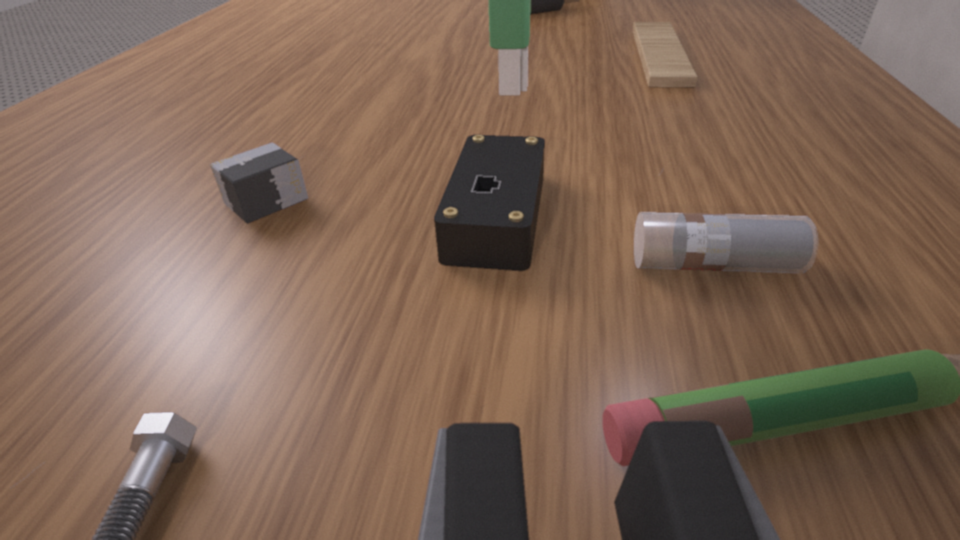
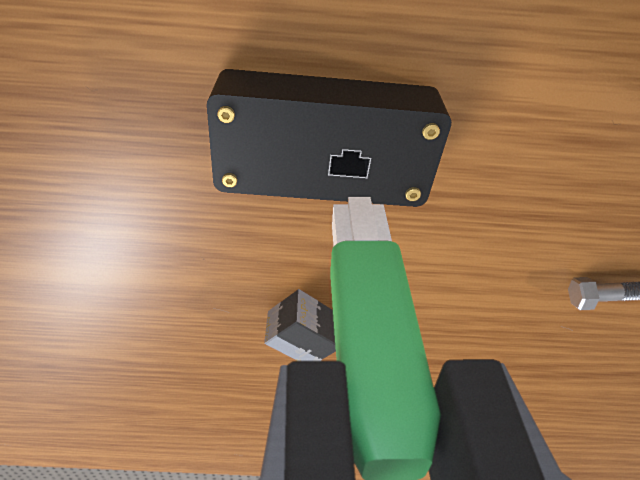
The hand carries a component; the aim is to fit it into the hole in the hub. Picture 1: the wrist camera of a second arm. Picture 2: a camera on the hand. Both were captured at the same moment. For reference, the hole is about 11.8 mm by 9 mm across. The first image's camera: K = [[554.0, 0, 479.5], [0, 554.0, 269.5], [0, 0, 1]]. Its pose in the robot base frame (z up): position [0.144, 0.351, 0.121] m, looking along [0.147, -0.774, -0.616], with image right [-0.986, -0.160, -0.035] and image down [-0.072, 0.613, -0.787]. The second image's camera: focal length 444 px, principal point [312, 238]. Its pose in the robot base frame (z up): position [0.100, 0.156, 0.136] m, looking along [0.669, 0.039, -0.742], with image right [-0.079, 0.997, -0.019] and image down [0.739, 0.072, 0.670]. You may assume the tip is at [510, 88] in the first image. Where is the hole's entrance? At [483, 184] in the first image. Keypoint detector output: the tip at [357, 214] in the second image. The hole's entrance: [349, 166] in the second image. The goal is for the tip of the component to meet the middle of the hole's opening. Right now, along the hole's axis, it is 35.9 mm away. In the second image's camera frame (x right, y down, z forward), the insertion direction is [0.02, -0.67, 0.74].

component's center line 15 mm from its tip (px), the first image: [510, 42]
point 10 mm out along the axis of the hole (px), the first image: [483, 159]
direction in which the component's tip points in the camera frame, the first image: [0.04, 0.76, 0.65]
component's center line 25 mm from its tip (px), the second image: [369, 296]
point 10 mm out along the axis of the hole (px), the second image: [350, 185]
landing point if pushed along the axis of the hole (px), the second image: [350, 138]
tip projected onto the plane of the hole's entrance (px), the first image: [510, 184]
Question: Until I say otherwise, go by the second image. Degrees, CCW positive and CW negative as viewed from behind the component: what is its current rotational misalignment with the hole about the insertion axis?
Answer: 3°
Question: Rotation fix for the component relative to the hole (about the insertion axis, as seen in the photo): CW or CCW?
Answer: CW
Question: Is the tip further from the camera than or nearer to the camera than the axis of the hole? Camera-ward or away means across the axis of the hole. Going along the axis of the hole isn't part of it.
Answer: nearer
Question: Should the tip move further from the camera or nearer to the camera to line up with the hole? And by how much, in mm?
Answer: 9.8 mm further
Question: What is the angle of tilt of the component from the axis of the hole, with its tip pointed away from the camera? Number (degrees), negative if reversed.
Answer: -1
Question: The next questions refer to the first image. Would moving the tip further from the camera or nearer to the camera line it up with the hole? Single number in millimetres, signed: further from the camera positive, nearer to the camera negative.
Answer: 0.4
